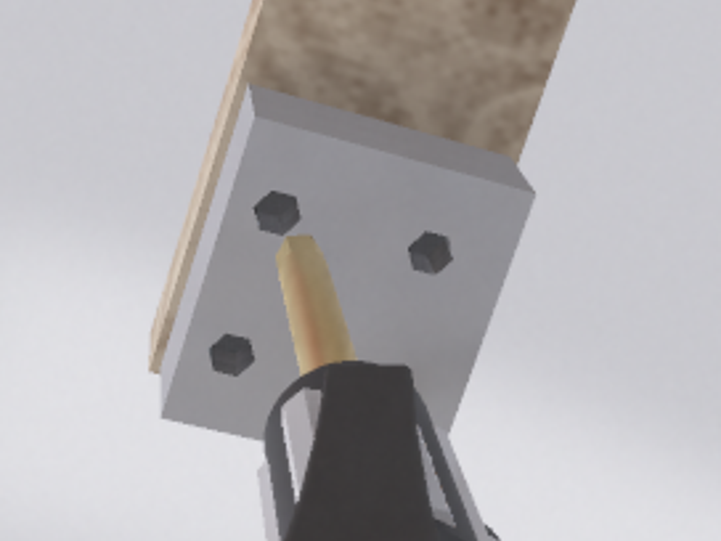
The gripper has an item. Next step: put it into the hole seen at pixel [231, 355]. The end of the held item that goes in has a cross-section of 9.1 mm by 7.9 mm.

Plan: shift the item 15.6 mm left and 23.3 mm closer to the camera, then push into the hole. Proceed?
No. That move goes the wrong way. Twist the item 19 degrees clockwise, as seen from its rear end. Move the item 15.6 mm left and 23.3 mm farther from the camera. Then guide it straight in.
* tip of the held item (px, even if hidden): (299, 254)
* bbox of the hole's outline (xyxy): [208, 333, 254, 376]
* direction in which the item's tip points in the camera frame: [-0.15, -0.25, 0.96]
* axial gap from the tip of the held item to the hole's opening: 10.8 mm
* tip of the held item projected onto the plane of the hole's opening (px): (294, 234)
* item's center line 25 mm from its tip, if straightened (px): (310, 306)
